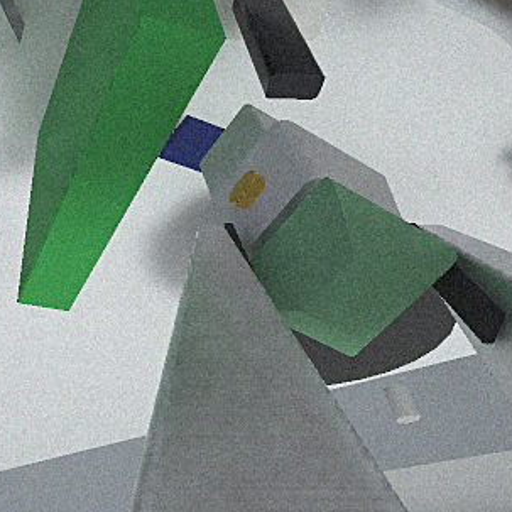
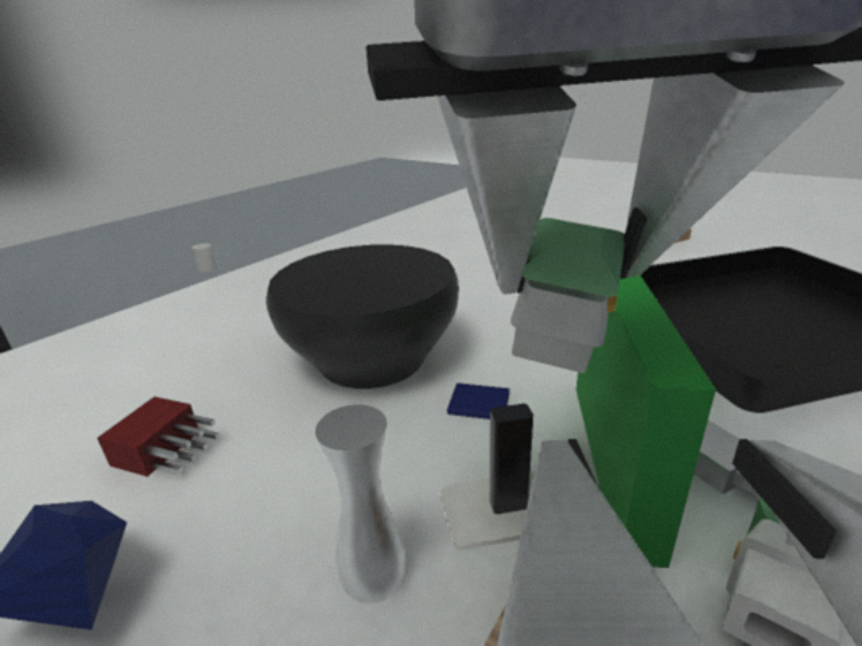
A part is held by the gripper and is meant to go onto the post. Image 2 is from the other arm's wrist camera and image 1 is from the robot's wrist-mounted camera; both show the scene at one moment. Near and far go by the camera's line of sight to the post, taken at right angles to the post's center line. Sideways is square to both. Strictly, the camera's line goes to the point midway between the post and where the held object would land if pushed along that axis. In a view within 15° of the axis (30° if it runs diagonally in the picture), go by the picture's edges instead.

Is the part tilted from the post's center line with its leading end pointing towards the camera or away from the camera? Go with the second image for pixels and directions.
Away
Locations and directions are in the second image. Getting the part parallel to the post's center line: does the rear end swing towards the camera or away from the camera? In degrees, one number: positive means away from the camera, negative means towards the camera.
17
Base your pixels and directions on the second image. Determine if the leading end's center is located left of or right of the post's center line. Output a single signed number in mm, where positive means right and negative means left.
12
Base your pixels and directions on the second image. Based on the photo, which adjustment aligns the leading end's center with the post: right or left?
Left
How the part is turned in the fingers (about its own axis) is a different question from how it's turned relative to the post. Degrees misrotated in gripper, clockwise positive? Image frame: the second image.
+30°
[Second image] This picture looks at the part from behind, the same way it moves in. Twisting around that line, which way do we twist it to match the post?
Counterclockwise.
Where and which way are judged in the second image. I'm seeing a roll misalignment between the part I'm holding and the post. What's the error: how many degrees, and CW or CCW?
30° CW
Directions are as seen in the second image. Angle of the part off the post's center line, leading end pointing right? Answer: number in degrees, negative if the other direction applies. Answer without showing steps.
-6
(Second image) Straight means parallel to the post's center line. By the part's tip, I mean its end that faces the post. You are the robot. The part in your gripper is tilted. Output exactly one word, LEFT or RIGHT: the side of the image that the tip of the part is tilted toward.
LEFT
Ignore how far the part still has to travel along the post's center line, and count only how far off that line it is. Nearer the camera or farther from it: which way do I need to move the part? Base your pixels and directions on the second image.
Nearer the camera.
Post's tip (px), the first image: (294, 86)
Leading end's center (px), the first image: (263, 158)
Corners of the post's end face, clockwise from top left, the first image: (271, 73), (326, 74), (316, 99), (263, 98)
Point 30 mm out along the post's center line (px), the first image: (334, 172)
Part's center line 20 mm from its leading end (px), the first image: (296, 208)
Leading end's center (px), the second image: (552, 344)
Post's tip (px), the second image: (511, 412)
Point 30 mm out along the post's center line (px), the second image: (514, 338)
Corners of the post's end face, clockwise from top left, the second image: (488, 408), (526, 402), (535, 416), (495, 422)
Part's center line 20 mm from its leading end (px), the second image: (563, 301)
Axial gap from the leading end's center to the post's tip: 25 mm
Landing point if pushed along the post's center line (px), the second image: (547, 404)
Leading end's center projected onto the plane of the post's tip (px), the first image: (240, 90)
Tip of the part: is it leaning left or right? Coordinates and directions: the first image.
Left.
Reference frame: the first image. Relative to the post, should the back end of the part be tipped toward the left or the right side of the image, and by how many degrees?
Toward the left side, 9 degrees
